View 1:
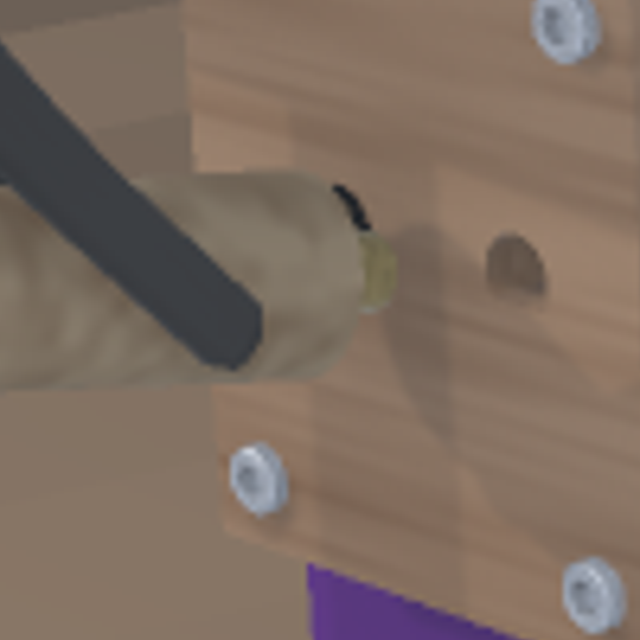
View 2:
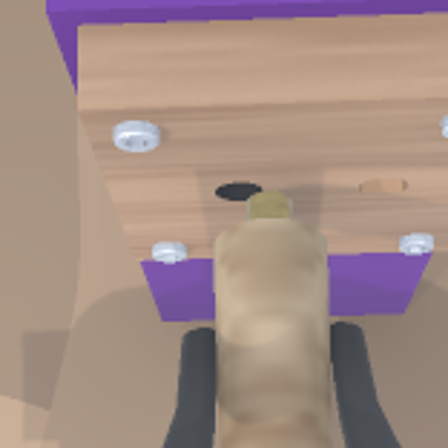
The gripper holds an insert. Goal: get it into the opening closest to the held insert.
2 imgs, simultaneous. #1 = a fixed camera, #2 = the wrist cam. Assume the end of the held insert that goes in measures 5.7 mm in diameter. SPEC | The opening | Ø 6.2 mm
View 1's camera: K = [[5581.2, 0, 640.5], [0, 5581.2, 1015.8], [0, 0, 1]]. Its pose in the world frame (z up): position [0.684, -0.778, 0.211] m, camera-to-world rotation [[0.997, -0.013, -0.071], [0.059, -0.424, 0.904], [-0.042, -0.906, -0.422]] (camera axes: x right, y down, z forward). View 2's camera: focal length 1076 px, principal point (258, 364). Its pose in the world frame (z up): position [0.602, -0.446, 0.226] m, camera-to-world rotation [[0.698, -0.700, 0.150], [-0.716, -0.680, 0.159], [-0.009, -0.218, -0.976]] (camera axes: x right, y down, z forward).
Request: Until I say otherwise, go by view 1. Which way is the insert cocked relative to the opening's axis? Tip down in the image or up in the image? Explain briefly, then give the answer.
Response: Tip at (371, 270)
20 mm back along its center line: (140, 282)
If it were straight, that would be at (142, 341)
The difference has a component of 56.7 px up in the image
At about 15.22 px/mm, that's 56.7 / 15.22 = 3.7 mm
Its rear end leans asin(3.7 / 20) = 11° that way, so its tip points down in the image
So: Down
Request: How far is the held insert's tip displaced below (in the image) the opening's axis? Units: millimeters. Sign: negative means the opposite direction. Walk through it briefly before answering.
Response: Tip at (371, 270), opening at (342, 228)
Gap along the axis ≈ 0.7 mm
Pushed straight in, it lands at (379, 268)
Its miss has a component of 49.3 px down in the image
Scale that way ≈ 14.67 px/mm
Offset = 49.3 / 14.67 = 3.4 mm
So: 3.4
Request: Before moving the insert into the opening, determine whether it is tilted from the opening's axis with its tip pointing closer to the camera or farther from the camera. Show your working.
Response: If it were straight, the insert would be seen about 53° from end-on
It's seen about 50° from end-on
Its rear end leans 53 - 50 = 3° closer to the camera, so its tip points farther from the camera
So: Farther
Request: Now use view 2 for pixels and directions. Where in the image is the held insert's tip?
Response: (269, 202)
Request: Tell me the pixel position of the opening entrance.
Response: (239, 191)
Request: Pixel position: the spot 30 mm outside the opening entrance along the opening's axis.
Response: (246, 426)
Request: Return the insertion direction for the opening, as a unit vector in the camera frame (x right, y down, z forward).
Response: [-0.03, -0.98, 0.22]
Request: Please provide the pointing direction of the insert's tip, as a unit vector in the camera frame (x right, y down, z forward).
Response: [-0.02, -0.91, 0.41]
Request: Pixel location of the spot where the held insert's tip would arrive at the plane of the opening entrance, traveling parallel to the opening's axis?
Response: (269, 197)
